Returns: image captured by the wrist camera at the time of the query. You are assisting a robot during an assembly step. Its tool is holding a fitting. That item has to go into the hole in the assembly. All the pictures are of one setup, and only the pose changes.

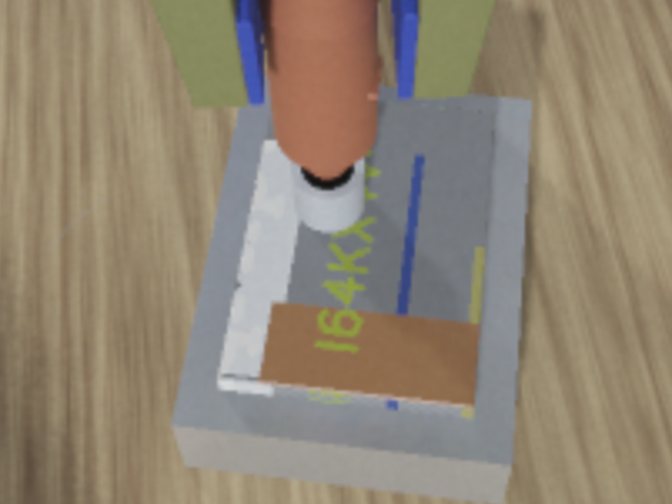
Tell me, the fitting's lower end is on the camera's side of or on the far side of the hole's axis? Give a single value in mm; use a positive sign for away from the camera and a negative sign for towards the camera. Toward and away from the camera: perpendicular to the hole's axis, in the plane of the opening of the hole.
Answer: 0.0
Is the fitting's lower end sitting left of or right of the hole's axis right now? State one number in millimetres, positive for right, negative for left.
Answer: 0.0
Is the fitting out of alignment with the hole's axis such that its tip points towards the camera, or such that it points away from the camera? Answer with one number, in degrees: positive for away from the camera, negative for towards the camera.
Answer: 0.0
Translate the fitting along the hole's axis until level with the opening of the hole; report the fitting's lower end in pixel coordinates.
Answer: (327, 166)

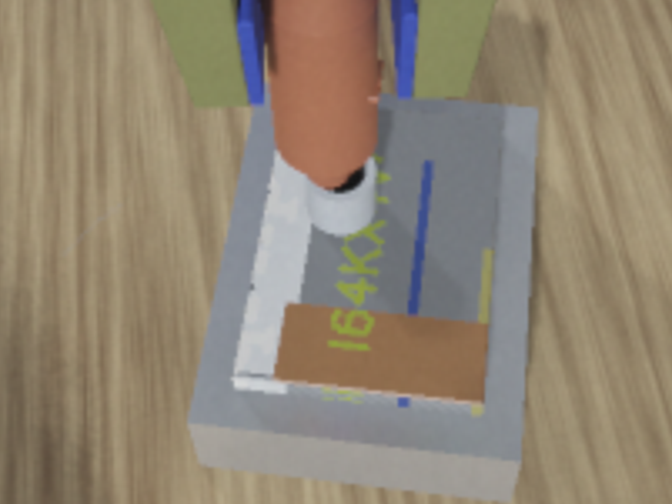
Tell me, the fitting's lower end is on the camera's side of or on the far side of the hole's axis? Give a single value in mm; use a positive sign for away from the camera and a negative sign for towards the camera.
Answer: -3.8
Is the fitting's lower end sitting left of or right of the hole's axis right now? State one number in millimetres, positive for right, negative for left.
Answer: -1.7
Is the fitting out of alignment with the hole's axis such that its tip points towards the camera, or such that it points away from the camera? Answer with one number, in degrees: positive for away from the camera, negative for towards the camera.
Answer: -1.9
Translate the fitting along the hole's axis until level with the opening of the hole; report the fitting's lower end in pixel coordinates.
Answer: (329, 193)

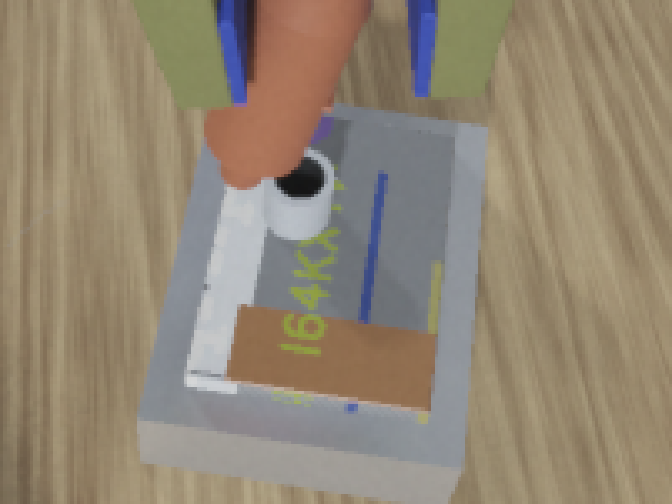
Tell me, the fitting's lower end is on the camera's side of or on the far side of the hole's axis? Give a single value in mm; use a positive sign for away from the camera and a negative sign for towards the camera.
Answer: -6.3
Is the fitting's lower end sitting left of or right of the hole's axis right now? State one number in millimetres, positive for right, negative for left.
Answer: -8.5
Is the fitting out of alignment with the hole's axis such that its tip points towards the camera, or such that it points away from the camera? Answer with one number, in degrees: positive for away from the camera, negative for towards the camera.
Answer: -3.7
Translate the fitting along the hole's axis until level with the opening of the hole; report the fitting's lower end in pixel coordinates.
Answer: (238, 209)

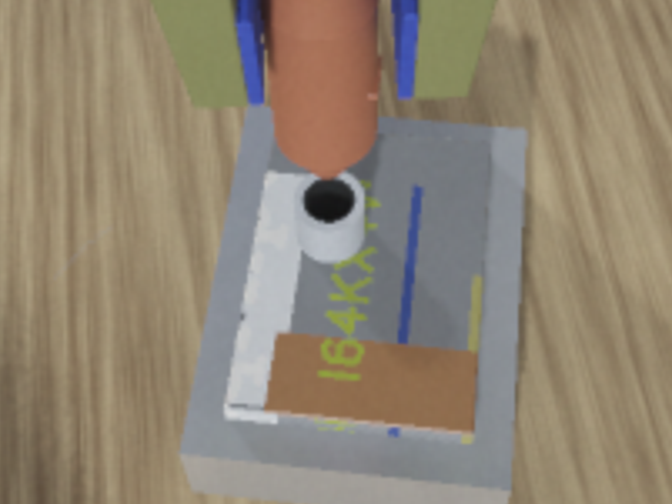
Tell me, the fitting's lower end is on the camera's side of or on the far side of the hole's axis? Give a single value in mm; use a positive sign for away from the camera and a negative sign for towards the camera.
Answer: 1.3
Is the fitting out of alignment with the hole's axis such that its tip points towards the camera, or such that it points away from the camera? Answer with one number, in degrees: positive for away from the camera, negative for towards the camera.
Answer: -0.1
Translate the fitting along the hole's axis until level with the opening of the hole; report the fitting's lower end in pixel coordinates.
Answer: (329, 192)

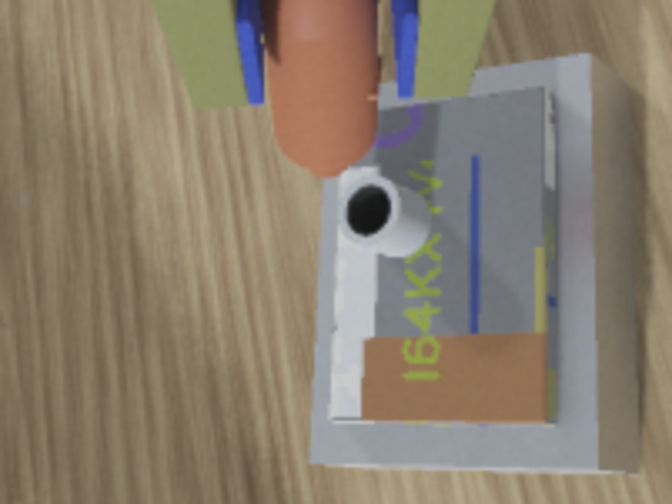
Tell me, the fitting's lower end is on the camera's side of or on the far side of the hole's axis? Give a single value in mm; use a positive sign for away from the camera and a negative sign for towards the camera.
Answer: 3.0
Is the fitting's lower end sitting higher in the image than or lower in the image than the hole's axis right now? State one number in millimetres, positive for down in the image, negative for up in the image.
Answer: -4.2
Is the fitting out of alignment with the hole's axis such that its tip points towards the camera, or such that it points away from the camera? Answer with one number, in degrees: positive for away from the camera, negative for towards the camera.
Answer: 20.4
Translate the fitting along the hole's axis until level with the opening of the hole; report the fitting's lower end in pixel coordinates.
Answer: (364, 177)

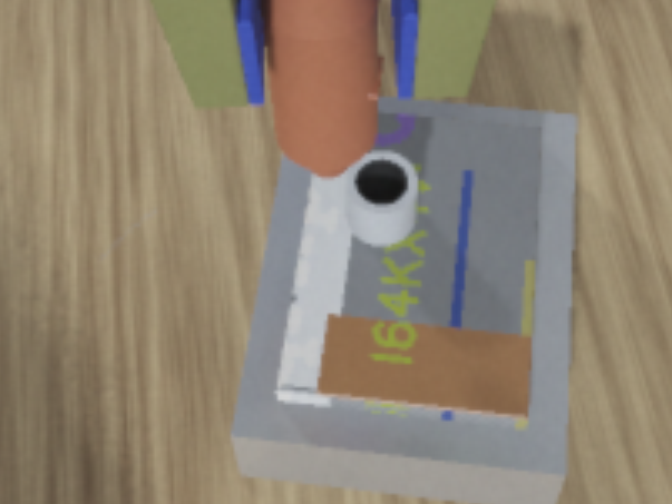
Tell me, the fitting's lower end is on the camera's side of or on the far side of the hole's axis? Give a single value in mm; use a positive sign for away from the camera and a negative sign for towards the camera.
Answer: 0.0
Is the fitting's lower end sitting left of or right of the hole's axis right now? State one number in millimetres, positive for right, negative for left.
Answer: -7.6
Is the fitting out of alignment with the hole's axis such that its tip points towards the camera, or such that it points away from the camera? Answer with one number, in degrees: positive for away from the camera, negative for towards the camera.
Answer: -0.1
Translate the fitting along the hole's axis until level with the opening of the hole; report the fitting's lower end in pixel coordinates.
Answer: (329, 183)
